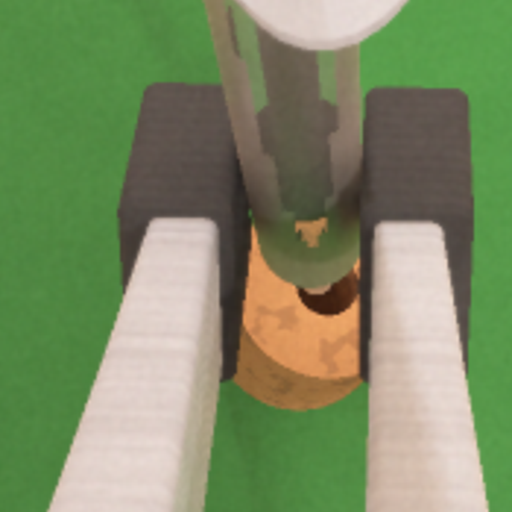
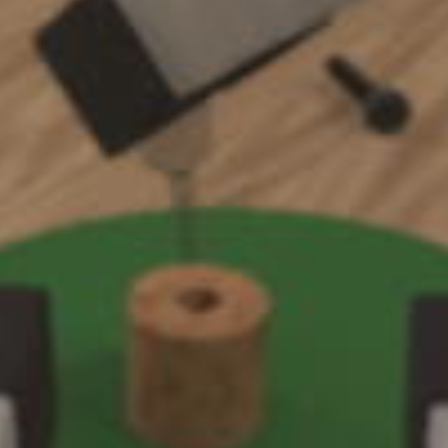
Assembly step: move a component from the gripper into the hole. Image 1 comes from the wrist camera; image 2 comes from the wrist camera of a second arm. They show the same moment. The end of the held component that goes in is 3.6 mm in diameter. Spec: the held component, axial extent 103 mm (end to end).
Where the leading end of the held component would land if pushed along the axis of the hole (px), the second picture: (192, 312)
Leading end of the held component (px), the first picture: (316, 279)
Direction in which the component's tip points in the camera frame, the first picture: [-0.01, 0.31, 0.95]
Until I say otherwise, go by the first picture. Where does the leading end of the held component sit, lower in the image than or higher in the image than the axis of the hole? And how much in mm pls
Lower, 1.7 mm
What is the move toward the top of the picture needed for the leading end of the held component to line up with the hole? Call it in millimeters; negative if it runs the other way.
1.7
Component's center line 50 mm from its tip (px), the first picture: (296, 114)
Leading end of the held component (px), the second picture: (193, 254)
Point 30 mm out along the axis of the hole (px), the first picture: (389, 202)
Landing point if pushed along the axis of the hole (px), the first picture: (301, 300)
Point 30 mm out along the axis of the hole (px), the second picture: (202, 91)
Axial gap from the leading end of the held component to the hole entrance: 8.7 mm
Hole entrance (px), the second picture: (197, 300)
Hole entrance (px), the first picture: (327, 284)
